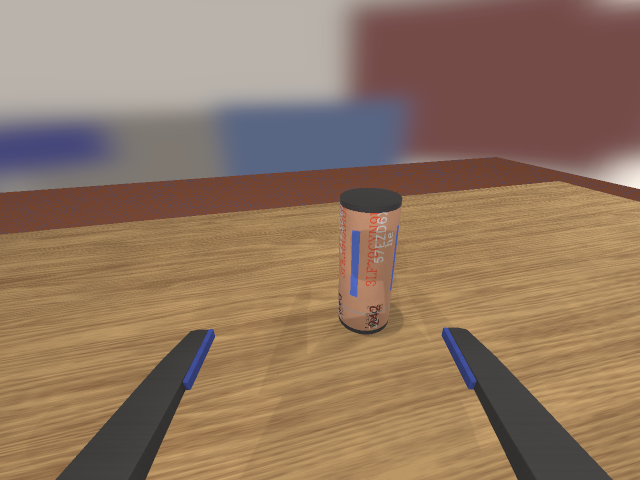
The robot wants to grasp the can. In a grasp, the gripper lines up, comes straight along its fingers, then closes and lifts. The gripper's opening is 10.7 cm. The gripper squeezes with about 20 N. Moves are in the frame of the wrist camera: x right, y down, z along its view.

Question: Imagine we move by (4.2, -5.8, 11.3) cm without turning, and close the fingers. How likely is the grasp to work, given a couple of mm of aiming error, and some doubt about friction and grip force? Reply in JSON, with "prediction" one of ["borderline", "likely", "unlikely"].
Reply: {"prediction": "likely"}

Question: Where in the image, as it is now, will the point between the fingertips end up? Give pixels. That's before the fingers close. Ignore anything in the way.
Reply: (372, 223)

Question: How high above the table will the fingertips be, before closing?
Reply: 11.1 cm

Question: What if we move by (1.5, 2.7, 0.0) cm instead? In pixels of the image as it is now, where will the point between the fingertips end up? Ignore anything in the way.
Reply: (358, 389)

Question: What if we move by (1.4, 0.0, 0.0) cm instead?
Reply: (357, 331)

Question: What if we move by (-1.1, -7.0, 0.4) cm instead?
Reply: (305, 185)

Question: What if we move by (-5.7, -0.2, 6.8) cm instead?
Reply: (244, 297)

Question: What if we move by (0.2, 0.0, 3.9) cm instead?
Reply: (329, 310)

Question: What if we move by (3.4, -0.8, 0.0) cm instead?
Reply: (399, 314)

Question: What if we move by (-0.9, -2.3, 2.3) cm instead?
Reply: (309, 276)

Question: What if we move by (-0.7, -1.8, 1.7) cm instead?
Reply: (313, 287)
